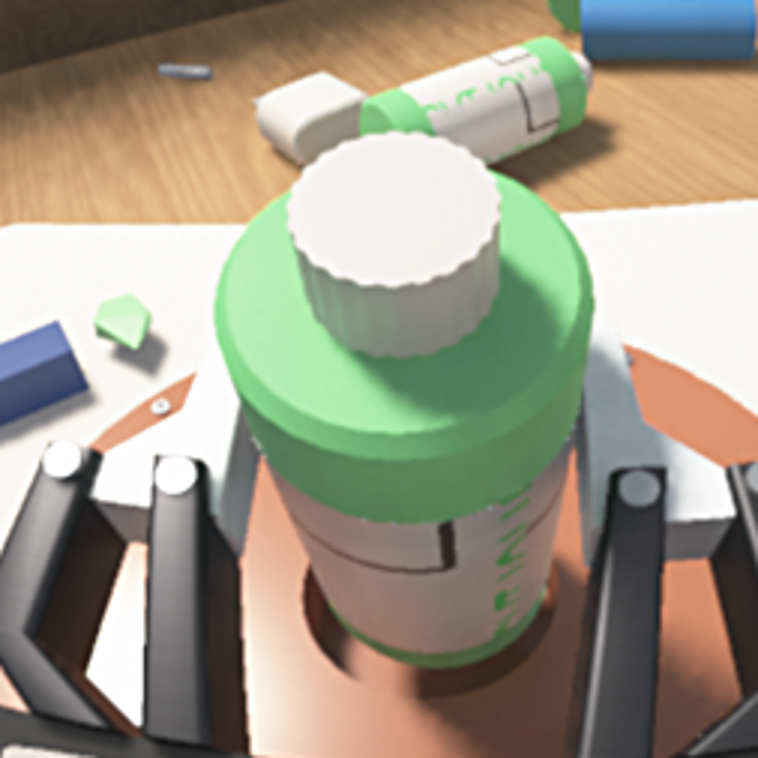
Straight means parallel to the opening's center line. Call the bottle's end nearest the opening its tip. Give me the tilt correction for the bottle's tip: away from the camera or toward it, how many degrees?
Toward the camera, 12°
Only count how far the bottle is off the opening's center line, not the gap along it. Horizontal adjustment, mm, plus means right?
-2.1 mm
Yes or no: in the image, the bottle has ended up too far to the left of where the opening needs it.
No
